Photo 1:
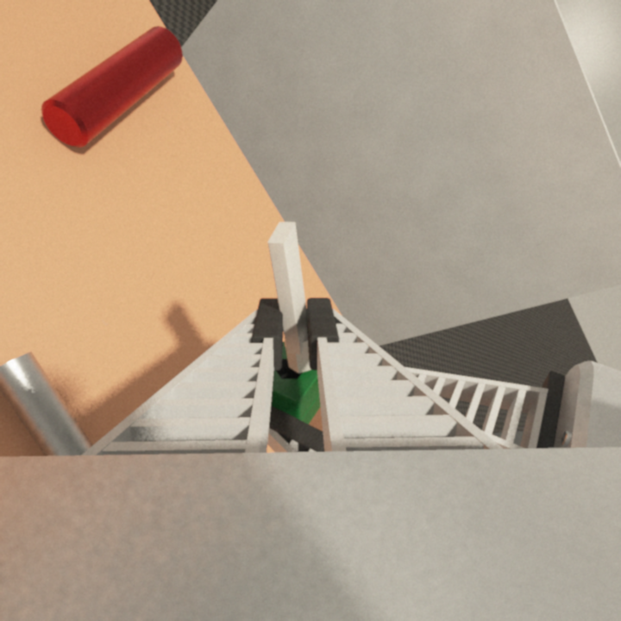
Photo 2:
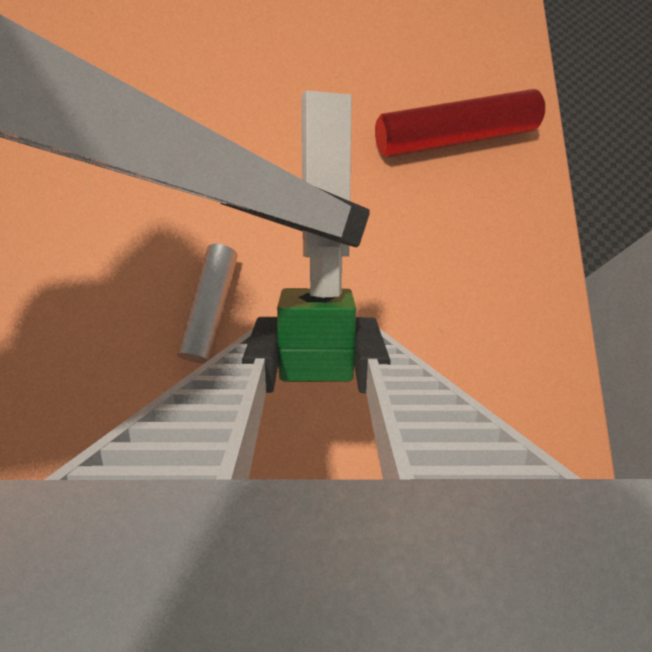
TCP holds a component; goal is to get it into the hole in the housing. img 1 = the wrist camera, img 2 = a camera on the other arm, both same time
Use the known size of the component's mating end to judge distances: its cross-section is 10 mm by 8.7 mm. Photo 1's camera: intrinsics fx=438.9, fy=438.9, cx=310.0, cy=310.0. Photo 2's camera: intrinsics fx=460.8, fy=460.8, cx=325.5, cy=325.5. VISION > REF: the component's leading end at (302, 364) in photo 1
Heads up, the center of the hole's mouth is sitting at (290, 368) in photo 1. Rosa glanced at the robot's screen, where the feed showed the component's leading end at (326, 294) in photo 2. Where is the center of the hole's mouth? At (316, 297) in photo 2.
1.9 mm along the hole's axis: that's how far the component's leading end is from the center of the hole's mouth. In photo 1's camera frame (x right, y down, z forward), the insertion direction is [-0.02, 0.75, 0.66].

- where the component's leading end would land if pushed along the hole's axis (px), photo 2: (326, 300)
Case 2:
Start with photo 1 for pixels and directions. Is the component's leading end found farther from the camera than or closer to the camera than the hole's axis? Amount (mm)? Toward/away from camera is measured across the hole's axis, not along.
farther, 0.6 mm
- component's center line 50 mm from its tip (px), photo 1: (284, 246)
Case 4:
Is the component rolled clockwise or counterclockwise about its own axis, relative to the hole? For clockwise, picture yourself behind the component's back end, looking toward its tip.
counterclockwise
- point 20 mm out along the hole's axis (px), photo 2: (317, 231)
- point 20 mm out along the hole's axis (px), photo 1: (289, 329)
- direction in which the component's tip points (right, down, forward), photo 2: [0.00, 0.97, 0.23]
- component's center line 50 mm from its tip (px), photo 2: (326, 113)
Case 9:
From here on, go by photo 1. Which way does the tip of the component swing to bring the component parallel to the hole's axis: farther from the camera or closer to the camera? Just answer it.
farther
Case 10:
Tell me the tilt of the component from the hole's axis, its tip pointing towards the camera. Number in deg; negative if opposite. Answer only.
4
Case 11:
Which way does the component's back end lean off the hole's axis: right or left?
left
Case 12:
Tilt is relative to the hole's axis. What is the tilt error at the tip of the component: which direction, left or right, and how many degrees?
Right, 7°
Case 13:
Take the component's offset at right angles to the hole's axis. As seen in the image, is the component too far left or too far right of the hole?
Too far right
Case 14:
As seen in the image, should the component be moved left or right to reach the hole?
Left
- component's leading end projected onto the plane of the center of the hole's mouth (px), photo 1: (302, 367)
